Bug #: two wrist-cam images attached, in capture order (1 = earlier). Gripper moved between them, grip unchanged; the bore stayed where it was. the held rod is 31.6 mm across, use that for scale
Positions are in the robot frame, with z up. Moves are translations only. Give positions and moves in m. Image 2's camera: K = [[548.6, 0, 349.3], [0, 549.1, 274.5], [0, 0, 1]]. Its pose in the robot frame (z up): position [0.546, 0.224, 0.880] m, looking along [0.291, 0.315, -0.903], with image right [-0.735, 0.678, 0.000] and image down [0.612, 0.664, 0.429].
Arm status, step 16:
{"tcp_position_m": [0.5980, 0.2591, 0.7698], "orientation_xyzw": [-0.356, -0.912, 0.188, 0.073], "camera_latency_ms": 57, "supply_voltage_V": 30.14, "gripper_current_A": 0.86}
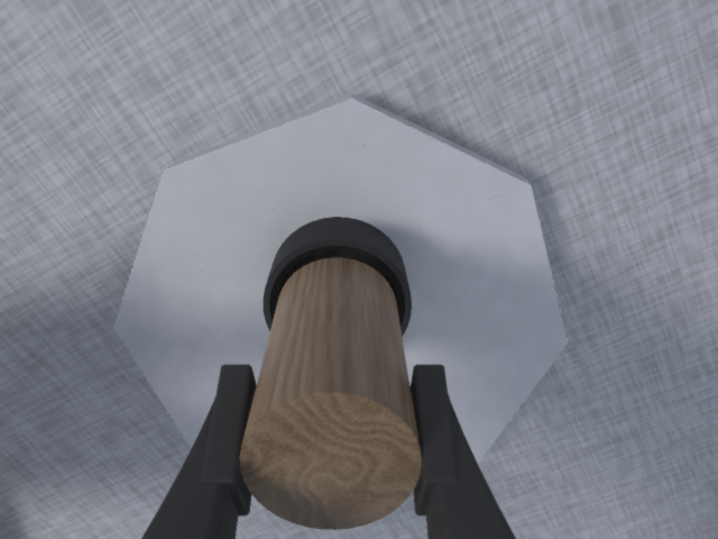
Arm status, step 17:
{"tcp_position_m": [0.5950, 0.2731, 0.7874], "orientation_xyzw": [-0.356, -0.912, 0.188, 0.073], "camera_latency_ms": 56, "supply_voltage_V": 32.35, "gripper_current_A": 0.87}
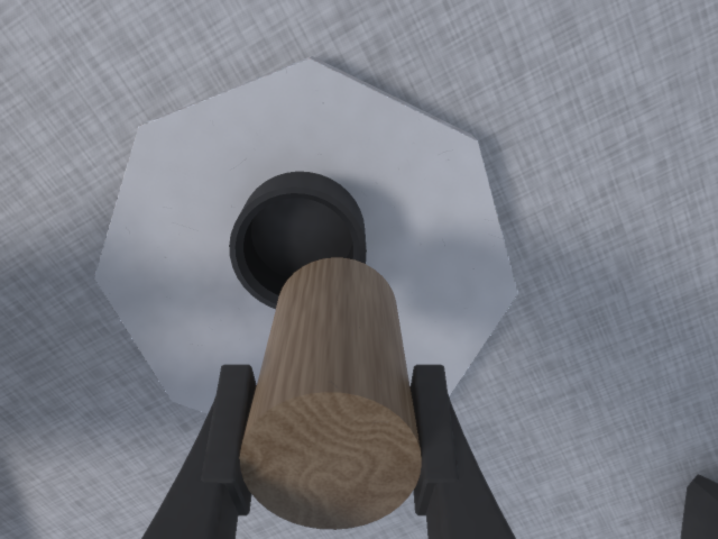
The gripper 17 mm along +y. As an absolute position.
[0.5950, 0.2901, 0.7874]

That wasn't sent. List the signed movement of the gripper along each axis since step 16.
[-0.0030, 0.0140, 0.0176]
